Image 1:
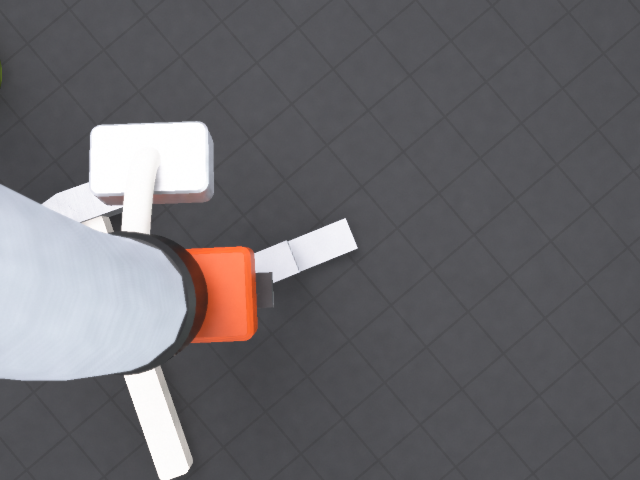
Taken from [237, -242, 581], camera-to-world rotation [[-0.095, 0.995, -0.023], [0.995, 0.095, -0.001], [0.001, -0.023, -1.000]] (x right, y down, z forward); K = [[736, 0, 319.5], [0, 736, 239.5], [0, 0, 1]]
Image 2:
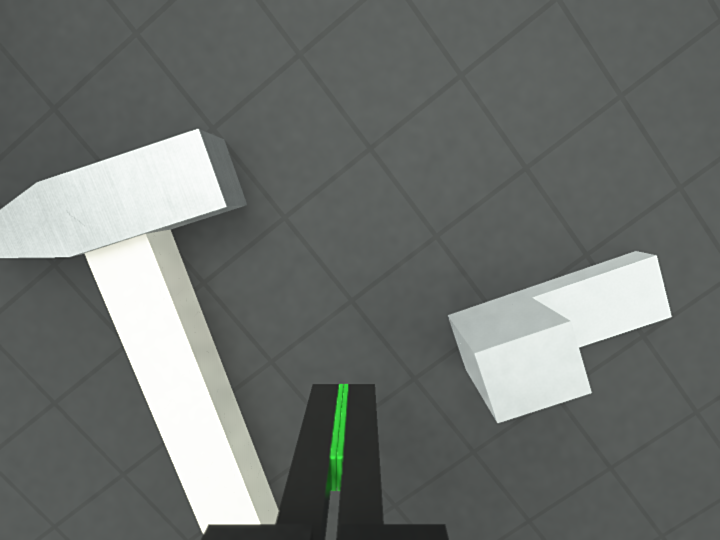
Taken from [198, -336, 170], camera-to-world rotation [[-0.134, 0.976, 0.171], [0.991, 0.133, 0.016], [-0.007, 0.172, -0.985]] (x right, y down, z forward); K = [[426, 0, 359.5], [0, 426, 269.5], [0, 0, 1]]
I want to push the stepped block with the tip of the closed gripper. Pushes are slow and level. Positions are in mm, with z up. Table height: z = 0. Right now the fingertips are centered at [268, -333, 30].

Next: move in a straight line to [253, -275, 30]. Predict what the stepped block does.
It slides, and turns counterclockwise by about 10° (seen from above).

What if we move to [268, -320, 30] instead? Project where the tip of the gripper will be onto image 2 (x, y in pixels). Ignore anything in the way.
[380, 401]

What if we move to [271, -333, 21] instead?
[344, 391]

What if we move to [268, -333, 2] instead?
[347, 364]

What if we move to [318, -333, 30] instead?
[327, 519]

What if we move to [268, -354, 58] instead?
[268, 432]

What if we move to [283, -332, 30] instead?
[341, 436]
